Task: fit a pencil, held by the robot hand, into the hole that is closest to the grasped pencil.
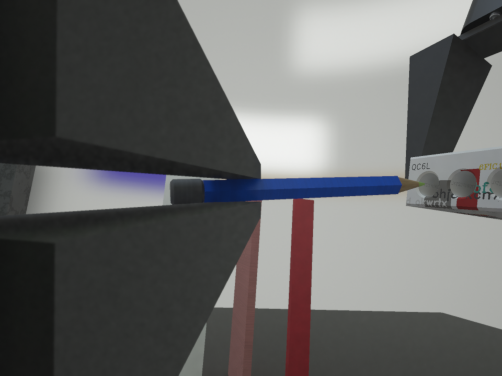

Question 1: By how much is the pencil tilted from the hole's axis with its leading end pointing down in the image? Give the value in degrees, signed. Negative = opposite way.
-9
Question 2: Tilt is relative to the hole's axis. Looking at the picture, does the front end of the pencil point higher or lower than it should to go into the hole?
higher
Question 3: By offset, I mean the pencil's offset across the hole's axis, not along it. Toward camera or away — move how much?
2.4 mm away from the camera.
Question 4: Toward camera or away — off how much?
2.4 mm toward the camera.
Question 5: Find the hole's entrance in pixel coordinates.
(427, 184)
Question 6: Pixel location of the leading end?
(424, 184)
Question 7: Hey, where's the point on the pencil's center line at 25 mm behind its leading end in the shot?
(382, 185)
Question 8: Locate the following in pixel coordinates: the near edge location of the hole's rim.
(437, 186)
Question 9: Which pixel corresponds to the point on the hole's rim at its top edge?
(429, 172)
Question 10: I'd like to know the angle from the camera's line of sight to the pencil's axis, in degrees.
42
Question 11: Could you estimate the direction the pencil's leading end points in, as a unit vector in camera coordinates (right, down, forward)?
[0.95, -0.03, 0.30]
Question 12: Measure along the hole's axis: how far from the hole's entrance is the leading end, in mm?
4.5 mm
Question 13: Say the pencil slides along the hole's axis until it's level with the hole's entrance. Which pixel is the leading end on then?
(431, 185)
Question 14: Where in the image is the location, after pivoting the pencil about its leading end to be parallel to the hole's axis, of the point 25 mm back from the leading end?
(382, 176)
